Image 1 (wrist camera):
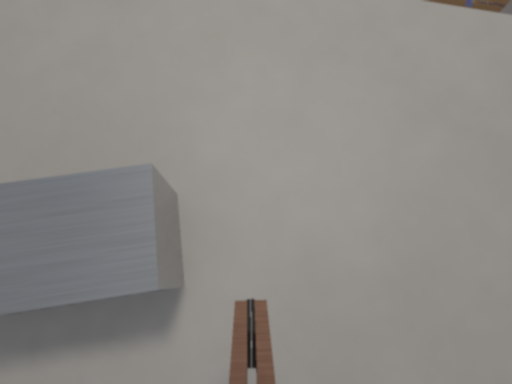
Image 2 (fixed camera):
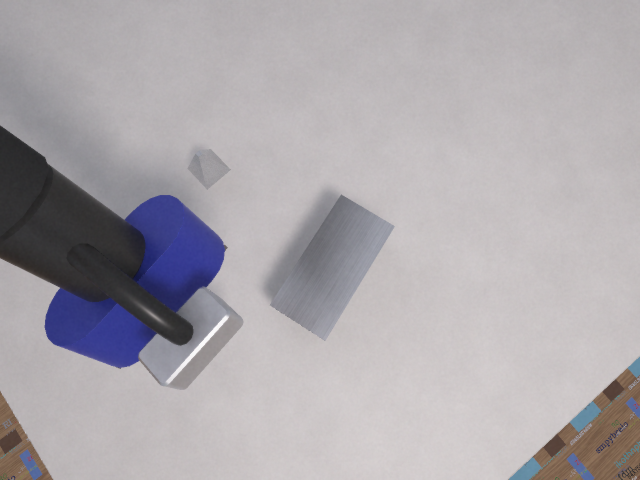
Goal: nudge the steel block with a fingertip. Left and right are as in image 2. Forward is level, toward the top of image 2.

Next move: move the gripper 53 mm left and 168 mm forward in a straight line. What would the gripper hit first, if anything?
Nothing
